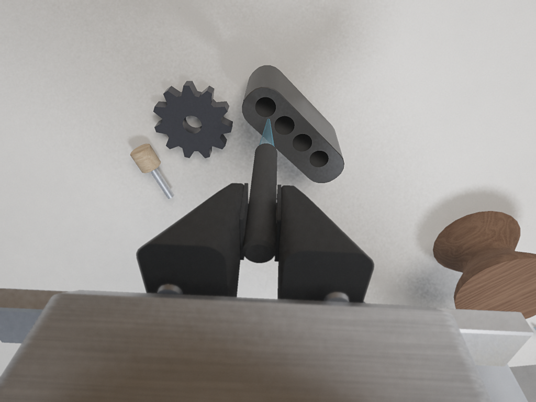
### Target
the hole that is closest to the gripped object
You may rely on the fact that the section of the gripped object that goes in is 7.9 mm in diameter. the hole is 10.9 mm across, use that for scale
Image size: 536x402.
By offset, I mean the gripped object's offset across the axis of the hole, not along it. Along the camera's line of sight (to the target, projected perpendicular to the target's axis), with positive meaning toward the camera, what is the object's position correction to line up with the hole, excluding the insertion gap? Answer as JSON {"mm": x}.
{"mm": 4.1}
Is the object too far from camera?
Yes
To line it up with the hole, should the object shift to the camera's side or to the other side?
the camera's side
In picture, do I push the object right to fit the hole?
No
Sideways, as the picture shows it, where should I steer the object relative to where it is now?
Further left
